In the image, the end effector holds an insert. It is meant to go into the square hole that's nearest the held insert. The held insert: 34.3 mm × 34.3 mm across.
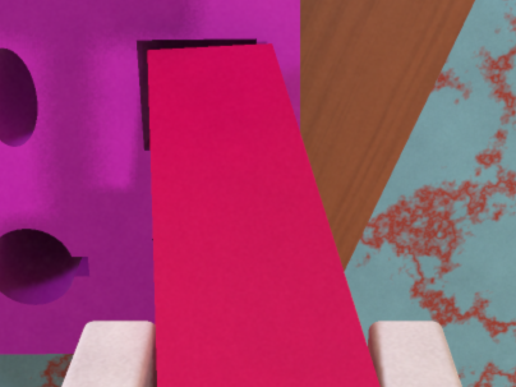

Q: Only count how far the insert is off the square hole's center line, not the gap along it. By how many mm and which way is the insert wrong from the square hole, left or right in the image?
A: 3.8 mm right
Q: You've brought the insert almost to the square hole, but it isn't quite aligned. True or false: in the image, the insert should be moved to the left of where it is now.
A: True
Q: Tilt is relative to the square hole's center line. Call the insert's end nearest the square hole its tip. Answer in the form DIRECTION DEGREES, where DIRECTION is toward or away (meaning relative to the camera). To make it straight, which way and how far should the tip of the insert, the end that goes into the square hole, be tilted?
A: away 9
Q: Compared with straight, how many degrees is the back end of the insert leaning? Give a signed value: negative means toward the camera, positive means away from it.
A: +9°
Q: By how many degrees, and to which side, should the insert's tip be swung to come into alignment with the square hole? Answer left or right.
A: 10 degrees, right
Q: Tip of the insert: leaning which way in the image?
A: Left
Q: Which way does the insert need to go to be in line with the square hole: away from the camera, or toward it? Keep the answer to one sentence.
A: It needs to go away from the camera.
